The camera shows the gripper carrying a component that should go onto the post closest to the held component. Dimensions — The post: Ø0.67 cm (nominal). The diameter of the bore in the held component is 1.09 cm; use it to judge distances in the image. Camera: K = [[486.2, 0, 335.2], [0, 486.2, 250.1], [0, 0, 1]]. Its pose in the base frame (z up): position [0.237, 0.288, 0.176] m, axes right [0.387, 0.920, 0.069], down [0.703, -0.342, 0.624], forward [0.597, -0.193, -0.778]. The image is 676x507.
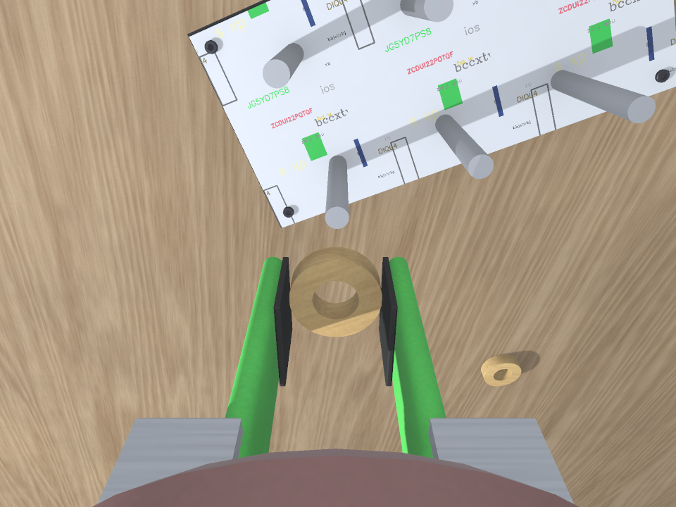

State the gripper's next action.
Tilt the component's back end 2° towards the camera, pivoting on its leading end. Shift the component 8 mm towards the camera. Then push it straight on.
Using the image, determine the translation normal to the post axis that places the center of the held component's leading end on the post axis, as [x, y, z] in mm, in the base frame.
[-7.0, 3.3, -1.6]
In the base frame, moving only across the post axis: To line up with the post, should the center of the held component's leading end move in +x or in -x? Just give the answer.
-x
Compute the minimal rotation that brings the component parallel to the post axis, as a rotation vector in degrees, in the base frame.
[0, -2, 0]
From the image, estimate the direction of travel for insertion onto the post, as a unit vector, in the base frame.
[0.21, -0.01, -0.98]
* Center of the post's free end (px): x=337, y=217
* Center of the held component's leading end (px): x=335, y=285
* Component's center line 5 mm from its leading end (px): x=335, y=296
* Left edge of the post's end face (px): x=325, y=217
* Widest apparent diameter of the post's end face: 24 px
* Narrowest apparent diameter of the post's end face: 22 px
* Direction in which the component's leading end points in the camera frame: [0.00, -0.49, 0.87]
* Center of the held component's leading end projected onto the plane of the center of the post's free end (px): x=336, y=243
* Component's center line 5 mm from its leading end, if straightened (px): x=335, y=296
